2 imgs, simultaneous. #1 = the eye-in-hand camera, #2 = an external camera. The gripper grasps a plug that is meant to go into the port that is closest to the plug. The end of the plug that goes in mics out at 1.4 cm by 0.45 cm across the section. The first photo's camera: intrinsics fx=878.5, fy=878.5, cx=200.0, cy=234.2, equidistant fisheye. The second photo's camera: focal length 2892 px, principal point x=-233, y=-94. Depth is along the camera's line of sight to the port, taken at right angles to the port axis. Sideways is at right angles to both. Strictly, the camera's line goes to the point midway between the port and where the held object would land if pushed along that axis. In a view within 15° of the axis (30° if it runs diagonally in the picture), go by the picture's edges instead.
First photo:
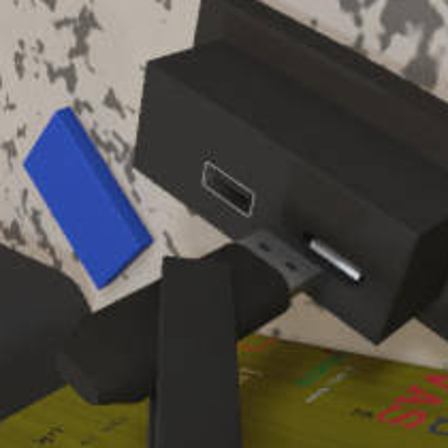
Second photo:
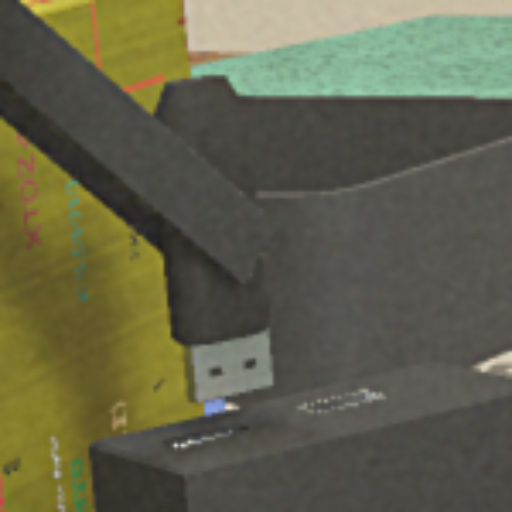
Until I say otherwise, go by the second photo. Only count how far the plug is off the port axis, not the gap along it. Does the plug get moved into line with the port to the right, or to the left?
left
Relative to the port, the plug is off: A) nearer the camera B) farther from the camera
B
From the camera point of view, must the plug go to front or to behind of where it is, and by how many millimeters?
To front, 3 mm
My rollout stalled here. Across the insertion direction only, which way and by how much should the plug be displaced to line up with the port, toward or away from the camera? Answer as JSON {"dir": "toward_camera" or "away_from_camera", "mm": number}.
{"dir": "toward_camera", "mm": 3}
